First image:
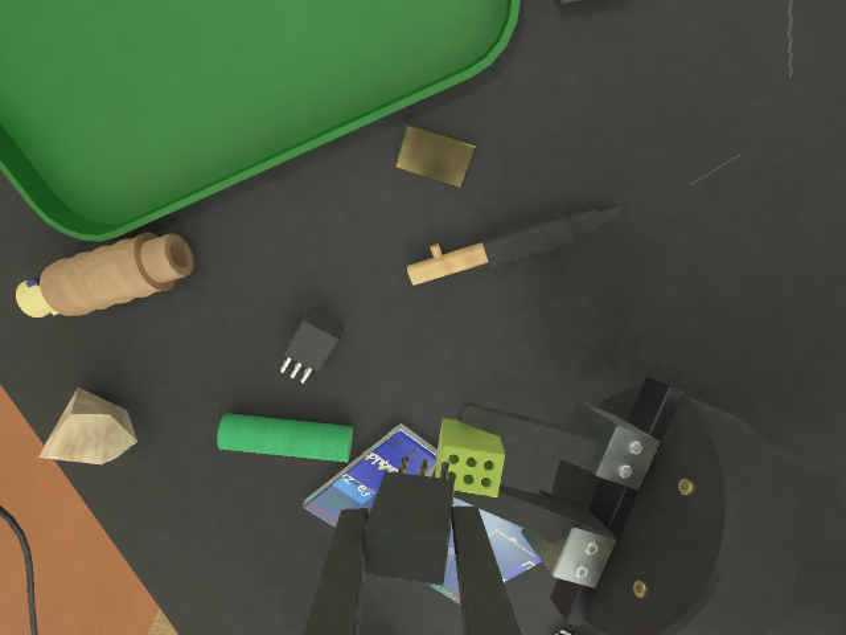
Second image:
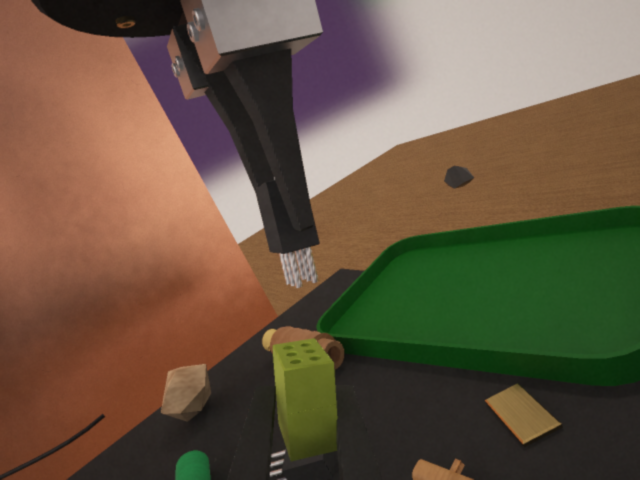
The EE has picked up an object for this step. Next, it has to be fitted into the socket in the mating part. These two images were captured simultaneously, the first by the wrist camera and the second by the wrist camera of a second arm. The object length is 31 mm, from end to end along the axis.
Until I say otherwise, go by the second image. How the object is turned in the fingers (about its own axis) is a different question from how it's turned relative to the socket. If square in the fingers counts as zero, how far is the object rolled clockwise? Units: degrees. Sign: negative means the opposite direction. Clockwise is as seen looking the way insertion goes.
+3

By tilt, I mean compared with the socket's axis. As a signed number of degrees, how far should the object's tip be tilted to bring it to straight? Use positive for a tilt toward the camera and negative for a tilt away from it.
-2°

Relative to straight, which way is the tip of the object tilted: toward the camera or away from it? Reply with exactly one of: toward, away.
toward

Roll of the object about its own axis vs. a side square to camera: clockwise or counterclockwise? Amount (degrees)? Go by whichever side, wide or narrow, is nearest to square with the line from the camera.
counterclockwise, 16°

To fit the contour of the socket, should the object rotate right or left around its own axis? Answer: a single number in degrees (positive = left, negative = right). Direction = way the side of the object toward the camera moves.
+5

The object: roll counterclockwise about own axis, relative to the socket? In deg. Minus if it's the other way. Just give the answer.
+5

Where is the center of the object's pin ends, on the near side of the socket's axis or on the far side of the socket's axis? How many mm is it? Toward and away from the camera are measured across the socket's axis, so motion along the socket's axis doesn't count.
far side, 13.7 mm

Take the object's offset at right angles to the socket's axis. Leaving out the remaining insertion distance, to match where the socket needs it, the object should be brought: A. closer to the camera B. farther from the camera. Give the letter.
A
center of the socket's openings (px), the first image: [469, 471]
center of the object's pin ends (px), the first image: [424, 471]
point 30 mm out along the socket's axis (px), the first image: [476, 525]
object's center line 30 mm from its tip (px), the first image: [404, 552]
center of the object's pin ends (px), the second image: [302, 282]
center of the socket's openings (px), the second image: [300, 352]
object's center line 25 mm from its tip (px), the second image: [282, 201]
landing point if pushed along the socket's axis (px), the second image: [305, 334]
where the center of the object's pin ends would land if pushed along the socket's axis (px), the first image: [426, 448]

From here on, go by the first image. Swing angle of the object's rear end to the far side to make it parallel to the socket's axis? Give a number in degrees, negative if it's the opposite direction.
-8
